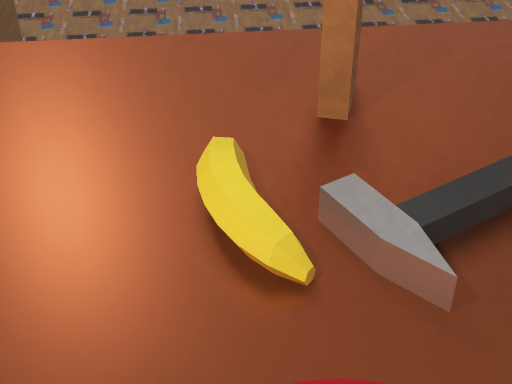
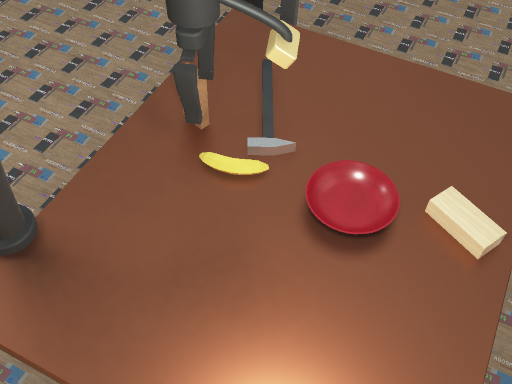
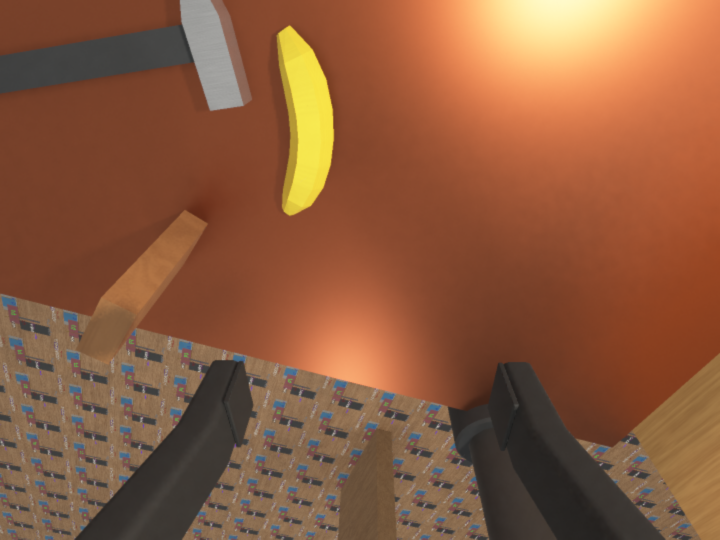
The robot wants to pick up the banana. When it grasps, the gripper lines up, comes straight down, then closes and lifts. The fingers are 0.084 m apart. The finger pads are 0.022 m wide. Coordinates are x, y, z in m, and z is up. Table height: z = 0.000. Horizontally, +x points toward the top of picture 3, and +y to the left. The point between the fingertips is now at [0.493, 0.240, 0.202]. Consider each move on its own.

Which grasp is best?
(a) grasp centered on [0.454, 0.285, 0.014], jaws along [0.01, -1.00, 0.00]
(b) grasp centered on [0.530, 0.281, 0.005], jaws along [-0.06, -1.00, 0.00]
(b)

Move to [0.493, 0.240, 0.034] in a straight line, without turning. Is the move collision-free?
Yes.

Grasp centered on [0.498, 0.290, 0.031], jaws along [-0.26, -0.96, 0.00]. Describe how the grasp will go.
The fingers miss it, and close on air.

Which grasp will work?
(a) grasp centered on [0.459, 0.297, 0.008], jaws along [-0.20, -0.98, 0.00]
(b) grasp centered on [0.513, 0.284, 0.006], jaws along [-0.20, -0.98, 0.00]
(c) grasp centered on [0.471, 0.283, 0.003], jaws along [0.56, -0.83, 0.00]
(b)

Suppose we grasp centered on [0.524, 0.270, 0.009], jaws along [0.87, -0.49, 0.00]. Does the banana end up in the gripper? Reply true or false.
false

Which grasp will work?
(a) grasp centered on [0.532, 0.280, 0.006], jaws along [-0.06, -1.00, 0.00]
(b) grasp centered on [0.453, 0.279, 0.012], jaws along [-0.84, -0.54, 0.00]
(a)

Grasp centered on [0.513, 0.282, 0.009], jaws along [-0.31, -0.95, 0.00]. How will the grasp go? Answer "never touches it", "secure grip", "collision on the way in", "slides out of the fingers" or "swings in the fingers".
secure grip

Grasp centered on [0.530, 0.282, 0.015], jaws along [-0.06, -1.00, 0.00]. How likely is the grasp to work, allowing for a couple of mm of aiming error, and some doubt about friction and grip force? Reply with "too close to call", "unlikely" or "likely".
too close to call

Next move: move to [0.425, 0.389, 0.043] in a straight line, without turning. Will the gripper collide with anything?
Yes
